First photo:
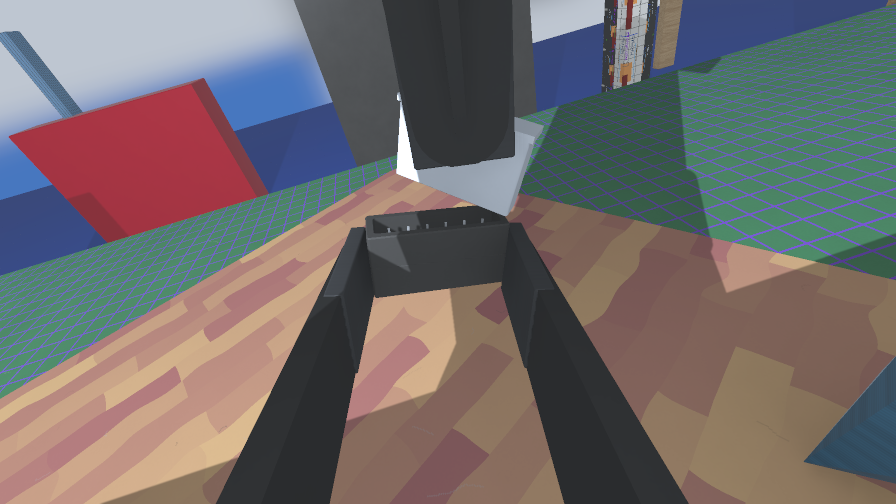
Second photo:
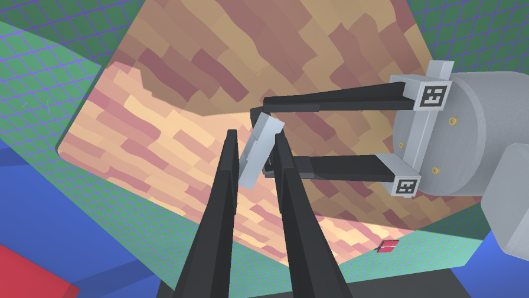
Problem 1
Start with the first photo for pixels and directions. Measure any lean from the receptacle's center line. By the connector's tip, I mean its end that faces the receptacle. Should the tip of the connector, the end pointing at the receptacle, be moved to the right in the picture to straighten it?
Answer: Yes
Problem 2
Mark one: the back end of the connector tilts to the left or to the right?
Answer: right
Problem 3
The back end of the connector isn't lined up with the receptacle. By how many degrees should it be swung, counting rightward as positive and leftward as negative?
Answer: -8°
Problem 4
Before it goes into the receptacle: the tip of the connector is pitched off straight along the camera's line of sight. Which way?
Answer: Away from the lens
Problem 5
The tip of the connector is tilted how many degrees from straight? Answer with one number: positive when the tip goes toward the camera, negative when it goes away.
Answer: -5°
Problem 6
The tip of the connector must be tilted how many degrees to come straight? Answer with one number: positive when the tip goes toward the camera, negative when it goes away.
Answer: +5°
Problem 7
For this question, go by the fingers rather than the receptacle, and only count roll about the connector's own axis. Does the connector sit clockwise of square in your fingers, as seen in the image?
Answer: Yes
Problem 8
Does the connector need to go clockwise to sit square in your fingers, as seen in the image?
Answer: No
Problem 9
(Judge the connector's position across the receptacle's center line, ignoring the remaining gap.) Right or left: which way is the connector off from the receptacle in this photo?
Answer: It's off to the right.
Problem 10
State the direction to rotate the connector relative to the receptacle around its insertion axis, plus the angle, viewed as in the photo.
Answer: counterclockwise, 38°
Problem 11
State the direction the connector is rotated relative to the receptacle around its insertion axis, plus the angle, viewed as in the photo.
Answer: clockwise, 38°
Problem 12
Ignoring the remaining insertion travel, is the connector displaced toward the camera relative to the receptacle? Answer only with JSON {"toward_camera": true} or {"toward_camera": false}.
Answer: {"toward_camera": false}
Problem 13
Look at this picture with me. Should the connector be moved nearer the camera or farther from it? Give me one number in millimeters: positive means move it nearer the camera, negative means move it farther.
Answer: +8.7 mm
